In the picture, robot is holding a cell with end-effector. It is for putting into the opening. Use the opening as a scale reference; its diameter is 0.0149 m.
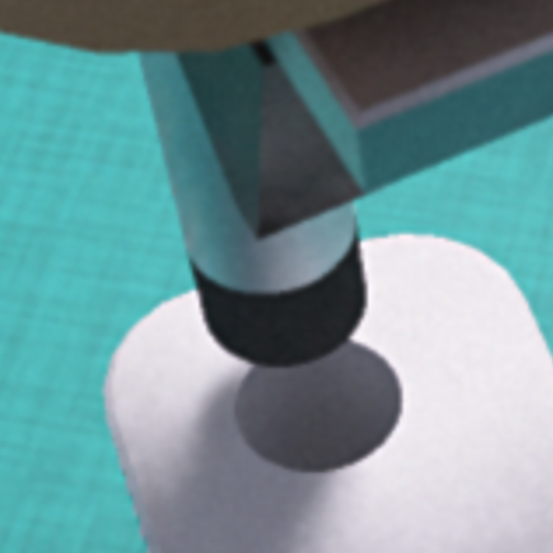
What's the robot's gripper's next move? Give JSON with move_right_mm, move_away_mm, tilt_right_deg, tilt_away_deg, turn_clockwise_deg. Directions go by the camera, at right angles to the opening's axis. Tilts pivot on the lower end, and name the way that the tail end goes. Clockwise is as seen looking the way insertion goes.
{"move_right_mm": 1.3, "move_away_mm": -4.2, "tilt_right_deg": 1, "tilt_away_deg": 0, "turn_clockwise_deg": 0}
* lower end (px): (285, 303)
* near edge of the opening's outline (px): (331, 470)
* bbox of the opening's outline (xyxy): [235, 336, 403, 472]
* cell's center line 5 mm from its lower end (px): (278, 267)
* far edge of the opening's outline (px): (307, 337)
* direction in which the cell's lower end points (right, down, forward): [0.01, 0.55, 0.83]
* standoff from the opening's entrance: 9.3 mm
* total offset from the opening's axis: 4.4 mm
